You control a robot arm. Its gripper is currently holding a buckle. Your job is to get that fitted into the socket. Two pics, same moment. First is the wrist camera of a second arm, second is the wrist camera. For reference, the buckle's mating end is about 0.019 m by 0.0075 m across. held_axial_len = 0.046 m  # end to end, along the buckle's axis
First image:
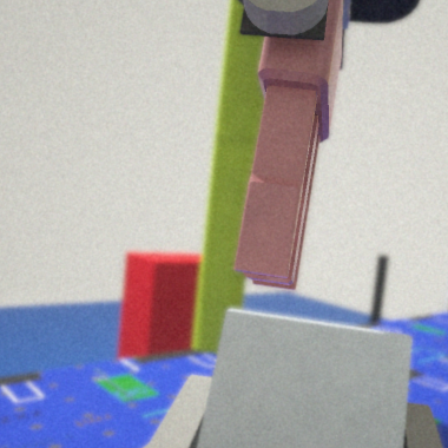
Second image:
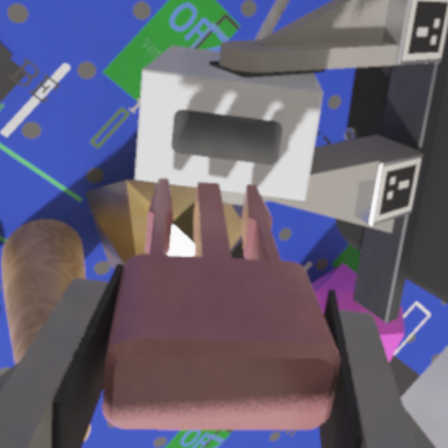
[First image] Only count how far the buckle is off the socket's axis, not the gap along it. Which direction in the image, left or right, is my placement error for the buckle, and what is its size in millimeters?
Left, 9 mm
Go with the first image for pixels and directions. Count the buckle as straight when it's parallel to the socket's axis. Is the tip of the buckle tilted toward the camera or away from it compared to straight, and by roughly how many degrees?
Away from the camera, 8°
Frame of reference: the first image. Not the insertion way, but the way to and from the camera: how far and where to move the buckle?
3 mm closer to the camera
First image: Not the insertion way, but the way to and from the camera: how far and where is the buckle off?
3 mm too far from the camera
